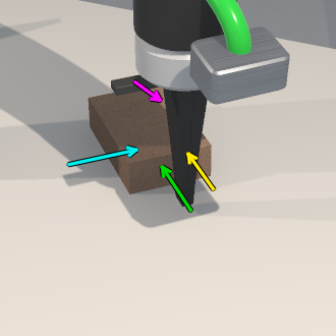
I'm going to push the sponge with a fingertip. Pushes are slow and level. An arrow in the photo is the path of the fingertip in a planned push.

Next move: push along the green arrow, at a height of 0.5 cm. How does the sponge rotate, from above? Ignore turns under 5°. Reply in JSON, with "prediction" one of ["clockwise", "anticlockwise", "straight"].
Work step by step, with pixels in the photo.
The push goes from [191, 210] to [162, 167].
In the photo, it goes mostly up.
The center of mass is at [147, 135]. Projected to the push's height, it's at [147, 145].
The push's line passes through the center of mass.
Pushing up, through the center of mass, slides it with almost no turn.
Answer: {"prediction": "straight"}
